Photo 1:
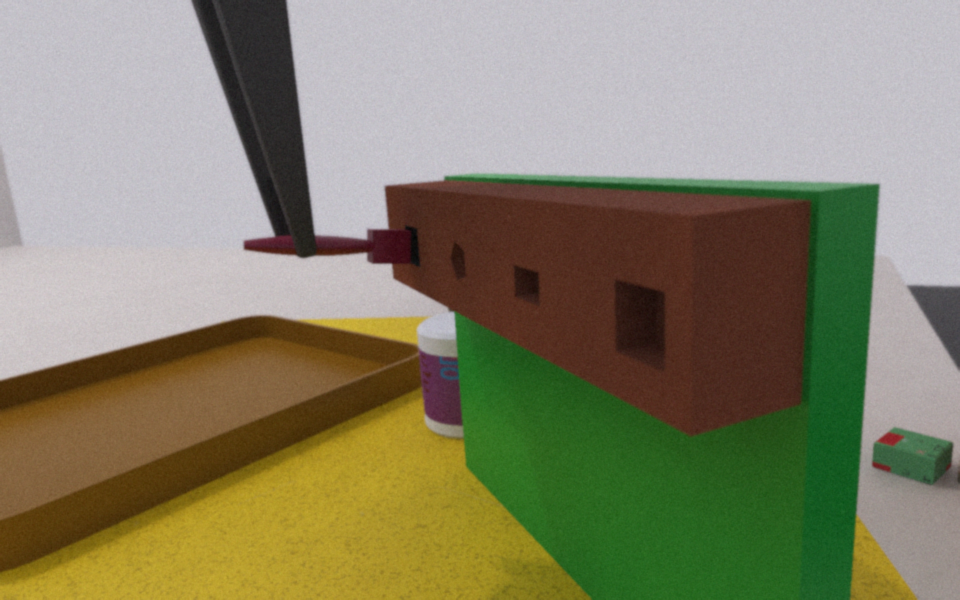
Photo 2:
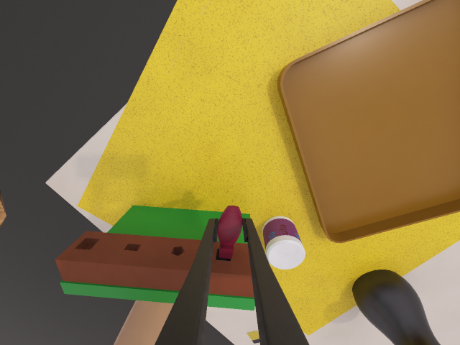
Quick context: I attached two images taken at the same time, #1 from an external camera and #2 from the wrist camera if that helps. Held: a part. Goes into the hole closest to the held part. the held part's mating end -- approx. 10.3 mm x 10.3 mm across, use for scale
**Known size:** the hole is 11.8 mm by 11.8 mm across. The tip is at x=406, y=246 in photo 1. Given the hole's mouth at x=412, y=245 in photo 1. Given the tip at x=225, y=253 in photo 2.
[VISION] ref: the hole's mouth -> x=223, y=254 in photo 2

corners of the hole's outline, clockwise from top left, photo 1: x=405, y=225, x=416, y=228, x=420, y=266, x=408, y=261
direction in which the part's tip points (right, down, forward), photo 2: [-0.13, 0.86, 0.49]
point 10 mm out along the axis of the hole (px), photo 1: x=381, y=249

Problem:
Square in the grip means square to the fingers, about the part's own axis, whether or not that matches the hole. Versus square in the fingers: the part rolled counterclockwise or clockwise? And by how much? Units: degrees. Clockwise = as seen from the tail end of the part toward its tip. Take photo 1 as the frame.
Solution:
1 degree clockwise
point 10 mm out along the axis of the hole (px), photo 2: x=224, y=244

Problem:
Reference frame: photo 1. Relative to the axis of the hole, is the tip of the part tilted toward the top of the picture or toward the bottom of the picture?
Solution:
down

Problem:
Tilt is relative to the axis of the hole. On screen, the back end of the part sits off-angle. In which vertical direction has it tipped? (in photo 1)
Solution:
Up
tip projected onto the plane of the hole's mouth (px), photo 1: x=411, y=245
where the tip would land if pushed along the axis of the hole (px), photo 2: x=225, y=254
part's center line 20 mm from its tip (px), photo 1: x=342, y=245
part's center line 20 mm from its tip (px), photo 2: x=228, y=235
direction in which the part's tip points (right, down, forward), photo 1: [0.94, -0.02, 0.33]

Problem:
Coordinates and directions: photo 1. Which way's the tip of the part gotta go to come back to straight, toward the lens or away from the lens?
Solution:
Away

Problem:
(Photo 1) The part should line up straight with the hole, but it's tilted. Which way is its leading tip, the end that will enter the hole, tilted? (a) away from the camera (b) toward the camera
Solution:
b
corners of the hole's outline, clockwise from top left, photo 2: x=217, y=248, x=231, y=249, x=230, y=260, x=215, y=259

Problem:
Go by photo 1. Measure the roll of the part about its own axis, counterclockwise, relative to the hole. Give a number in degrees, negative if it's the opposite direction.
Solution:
3

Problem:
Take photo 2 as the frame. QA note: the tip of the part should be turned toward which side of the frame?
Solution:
Right

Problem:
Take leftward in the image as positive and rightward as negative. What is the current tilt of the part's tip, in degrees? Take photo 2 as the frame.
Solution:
5°

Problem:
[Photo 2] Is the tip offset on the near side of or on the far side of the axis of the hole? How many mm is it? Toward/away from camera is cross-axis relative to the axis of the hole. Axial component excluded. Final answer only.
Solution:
0.0 mm
